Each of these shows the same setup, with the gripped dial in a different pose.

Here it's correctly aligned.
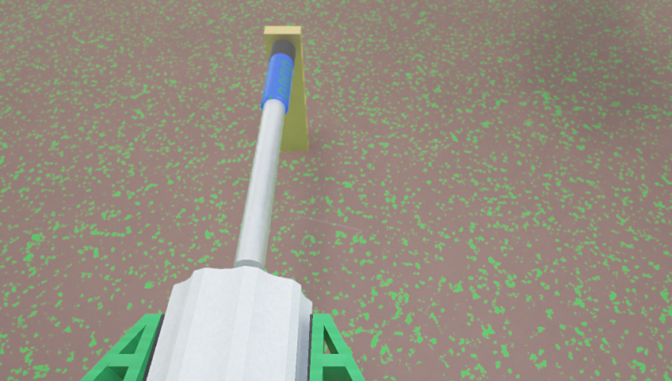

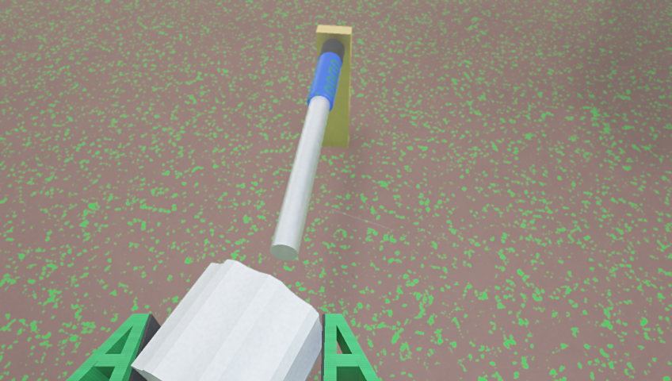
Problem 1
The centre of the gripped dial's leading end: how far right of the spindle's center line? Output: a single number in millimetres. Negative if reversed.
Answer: -0.8
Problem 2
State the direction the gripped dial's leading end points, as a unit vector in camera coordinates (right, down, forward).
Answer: [0.44, -0.68, 0.58]

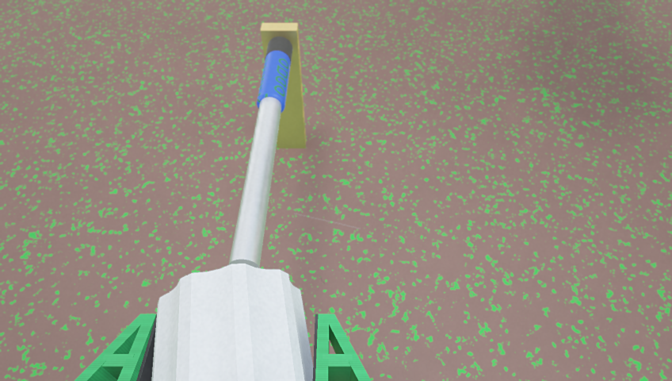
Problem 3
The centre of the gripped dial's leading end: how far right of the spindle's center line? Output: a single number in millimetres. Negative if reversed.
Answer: -1.3
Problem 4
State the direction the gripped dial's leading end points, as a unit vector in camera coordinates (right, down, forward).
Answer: [-0.21, -0.72, 0.66]

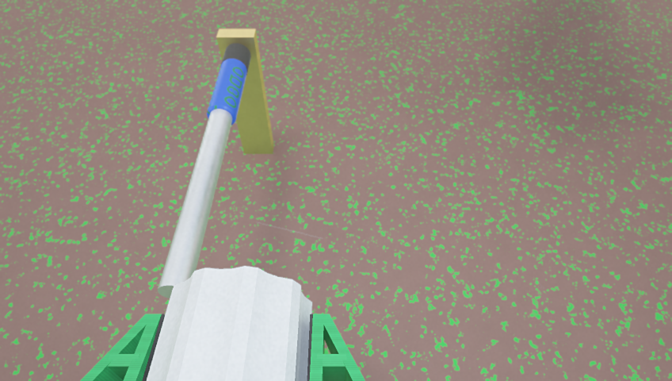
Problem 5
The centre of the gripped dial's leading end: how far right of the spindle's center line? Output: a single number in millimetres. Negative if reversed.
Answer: +15.2
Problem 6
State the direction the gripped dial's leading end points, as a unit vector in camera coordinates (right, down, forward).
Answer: [0.00, -0.74, 0.67]

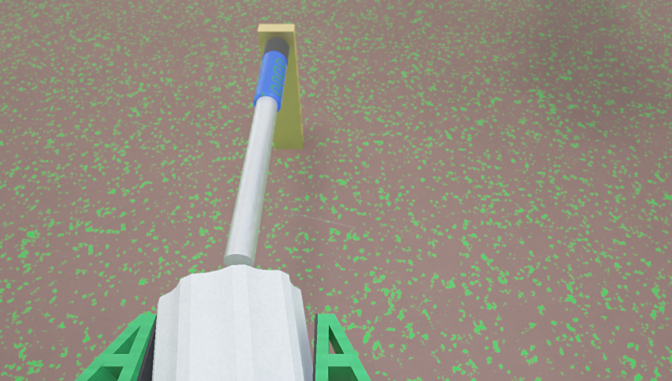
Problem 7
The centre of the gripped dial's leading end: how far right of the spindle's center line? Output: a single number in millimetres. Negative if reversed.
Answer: +0.1
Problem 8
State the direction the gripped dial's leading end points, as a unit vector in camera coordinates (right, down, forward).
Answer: [-0.20, -0.74, 0.64]
